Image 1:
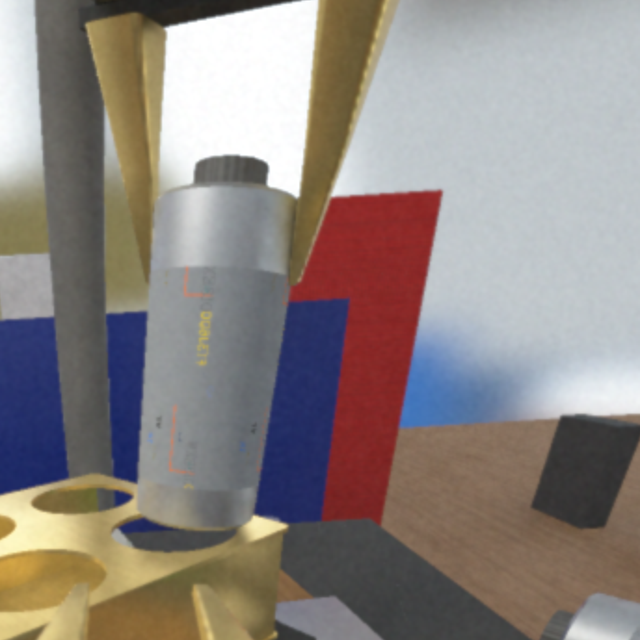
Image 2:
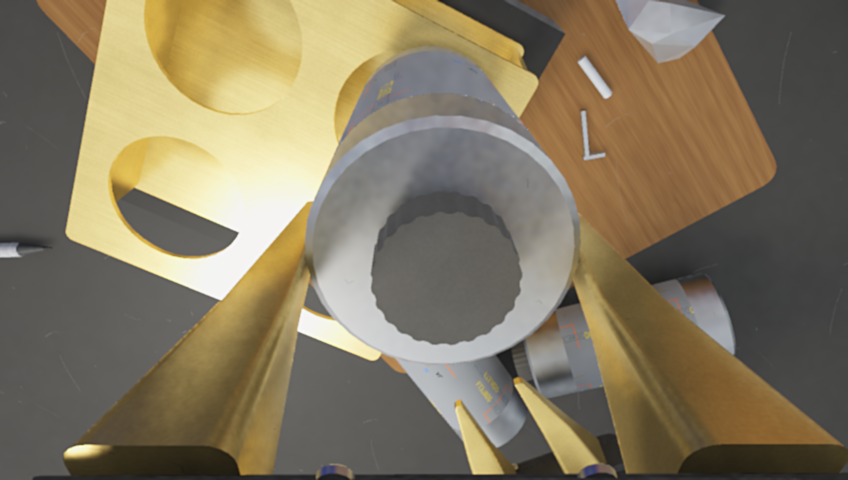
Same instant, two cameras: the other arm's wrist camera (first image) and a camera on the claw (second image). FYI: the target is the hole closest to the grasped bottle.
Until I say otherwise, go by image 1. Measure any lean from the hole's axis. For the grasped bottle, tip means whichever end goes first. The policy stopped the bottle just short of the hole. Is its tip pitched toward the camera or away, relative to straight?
Its tip is pitched toward the camera.
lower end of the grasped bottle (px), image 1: (193, 514)
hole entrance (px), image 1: (173, 528)
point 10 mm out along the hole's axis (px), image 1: (173, 511)
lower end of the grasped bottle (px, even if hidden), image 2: (428, 119)
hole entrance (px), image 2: (408, 126)
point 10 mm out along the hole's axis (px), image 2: (406, 133)
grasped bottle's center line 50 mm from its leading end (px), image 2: (431, 150)
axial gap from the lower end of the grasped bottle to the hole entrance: 7.2 mm
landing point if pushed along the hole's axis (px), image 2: (429, 115)
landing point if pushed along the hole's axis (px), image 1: (193, 527)
